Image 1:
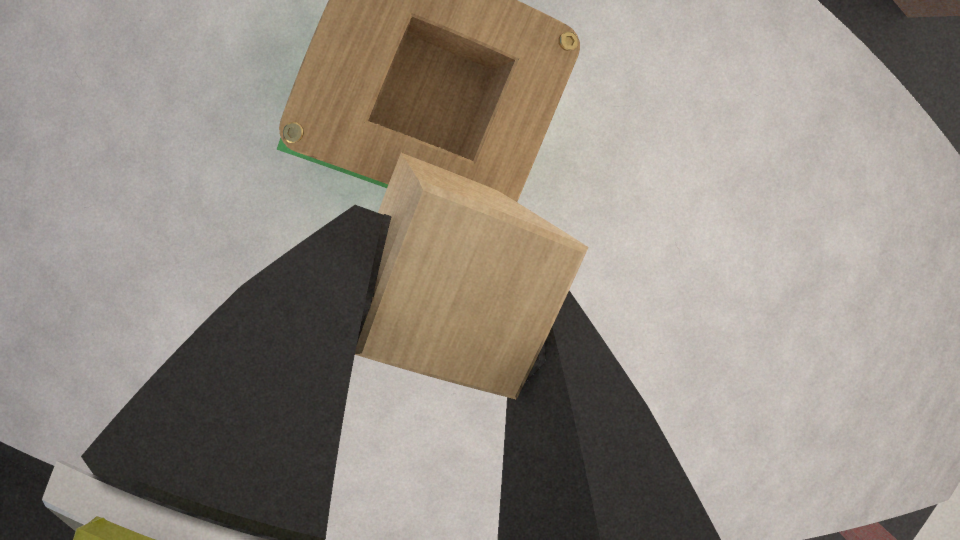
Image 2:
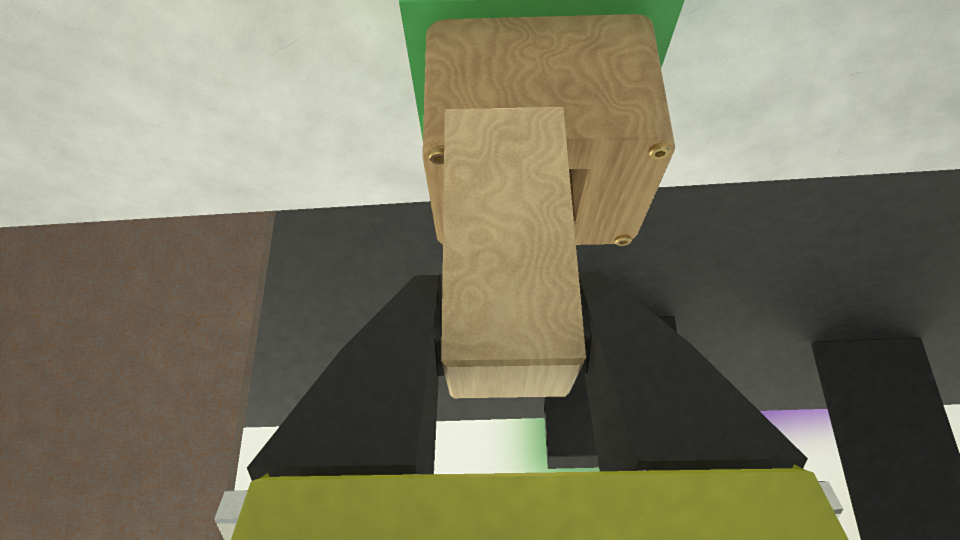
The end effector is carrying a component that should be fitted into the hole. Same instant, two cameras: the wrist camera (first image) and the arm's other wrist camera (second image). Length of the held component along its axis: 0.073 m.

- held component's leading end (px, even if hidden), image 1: [430, 219]
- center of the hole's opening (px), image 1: [442, 88]
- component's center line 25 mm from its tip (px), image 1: [439, 238]
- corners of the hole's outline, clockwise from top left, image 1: [411, 15], [516, 59], [473, 161], [367, 120]
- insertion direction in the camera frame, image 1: [-0.20, -0.29, 0.94]
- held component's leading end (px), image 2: [502, 141]
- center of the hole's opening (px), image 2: [532, 199]
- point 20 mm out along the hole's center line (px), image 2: [535, 249]
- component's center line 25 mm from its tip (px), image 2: [505, 214]
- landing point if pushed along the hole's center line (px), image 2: [502, 131]
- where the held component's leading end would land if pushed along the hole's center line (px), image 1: [429, 217]
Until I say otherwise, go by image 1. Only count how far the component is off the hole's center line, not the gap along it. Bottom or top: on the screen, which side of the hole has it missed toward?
bottom
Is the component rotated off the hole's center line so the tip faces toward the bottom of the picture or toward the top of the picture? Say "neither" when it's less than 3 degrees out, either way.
neither
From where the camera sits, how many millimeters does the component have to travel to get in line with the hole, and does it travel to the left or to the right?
4.8 mm, to the right
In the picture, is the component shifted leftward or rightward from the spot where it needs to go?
It's shifted leftward.
